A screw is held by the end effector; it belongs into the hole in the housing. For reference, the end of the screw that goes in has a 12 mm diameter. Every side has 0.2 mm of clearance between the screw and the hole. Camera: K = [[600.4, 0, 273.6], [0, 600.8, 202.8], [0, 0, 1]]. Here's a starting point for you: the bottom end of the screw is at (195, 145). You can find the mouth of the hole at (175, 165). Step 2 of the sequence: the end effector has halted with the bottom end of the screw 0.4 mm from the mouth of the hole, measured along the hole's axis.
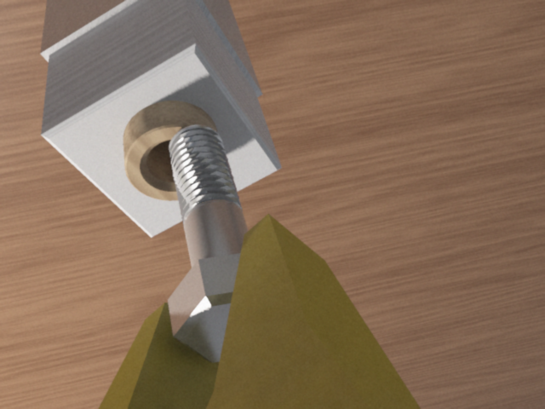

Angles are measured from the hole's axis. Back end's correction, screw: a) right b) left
b
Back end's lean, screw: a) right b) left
a
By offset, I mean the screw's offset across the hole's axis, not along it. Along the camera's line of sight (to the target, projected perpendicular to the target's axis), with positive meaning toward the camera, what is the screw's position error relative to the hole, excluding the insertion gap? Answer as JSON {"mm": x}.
{"mm": 5.1}
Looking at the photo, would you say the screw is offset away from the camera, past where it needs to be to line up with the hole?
No
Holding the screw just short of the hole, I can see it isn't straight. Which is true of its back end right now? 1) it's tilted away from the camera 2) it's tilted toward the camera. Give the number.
1
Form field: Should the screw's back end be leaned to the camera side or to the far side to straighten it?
The back end should be leaned 2° to the camera side.
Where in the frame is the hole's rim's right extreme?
(202, 161)
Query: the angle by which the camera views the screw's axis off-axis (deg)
40°
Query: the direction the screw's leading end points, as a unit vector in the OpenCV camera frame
[-0.24, -0.69, 0.68]
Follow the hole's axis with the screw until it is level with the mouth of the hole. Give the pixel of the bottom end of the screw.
(195, 144)
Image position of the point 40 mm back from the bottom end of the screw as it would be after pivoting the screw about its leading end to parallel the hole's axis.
(223, 287)
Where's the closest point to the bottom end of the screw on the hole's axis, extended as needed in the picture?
(175, 166)
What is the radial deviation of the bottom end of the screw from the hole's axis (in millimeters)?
7.3 mm
